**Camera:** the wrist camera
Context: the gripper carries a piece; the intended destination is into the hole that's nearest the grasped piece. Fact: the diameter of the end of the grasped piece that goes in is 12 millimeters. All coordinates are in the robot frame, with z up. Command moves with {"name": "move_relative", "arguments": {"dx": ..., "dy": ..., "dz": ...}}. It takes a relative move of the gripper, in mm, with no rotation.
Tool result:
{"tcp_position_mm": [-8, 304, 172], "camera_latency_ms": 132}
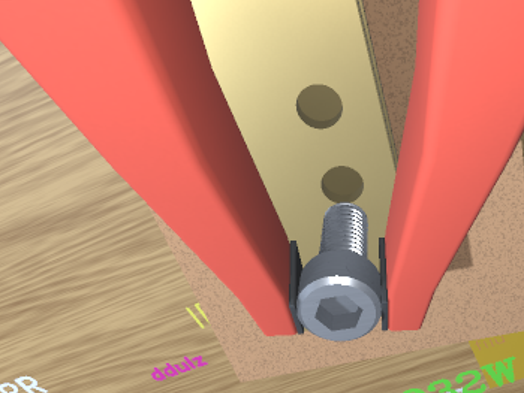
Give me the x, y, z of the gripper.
[-8, 304, 172]
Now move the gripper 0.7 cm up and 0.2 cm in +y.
{"name": "move_relative", "arguments": {"dx": 0, "dy": 2, "dz": 7}}
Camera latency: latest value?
132 ms
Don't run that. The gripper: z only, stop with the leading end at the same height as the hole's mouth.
{"name": "move_relative", "arguments": {"dx": 0, "dy": 0, "dz": -32}}
